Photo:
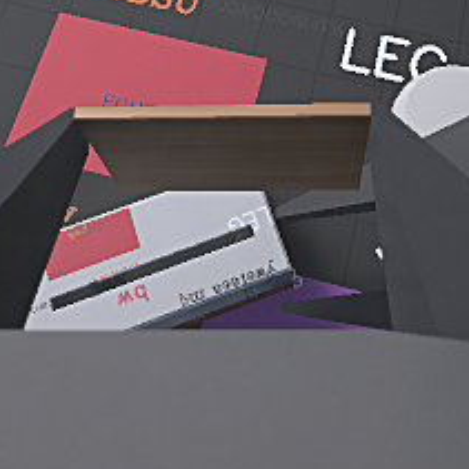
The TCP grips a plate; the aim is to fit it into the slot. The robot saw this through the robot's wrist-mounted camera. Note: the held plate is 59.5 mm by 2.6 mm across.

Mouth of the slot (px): (154, 267)
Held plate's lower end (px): (239, 186)
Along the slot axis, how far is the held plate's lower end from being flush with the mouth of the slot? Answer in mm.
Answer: Unclear from nearly end-on: about 23 to 48 mm. A look from the side would settle it.
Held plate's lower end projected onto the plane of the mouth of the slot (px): (245, 220)
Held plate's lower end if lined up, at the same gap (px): (132, 239)
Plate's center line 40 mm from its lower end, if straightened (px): (231, 135)
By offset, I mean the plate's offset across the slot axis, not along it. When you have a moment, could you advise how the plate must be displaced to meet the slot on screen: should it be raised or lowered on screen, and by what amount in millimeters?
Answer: Lowered, 13.1 mm
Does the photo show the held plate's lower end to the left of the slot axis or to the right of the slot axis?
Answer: Right
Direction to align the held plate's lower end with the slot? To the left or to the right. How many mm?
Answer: Left, 26.0 mm
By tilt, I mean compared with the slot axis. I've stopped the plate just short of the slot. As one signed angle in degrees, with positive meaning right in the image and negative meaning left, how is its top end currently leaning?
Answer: -1.9°
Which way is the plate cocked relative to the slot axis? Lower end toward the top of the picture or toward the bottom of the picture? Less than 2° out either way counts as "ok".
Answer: Down
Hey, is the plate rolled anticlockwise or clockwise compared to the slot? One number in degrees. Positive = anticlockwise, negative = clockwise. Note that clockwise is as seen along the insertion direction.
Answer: -20.2
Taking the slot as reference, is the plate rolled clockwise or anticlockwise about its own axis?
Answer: Clockwise
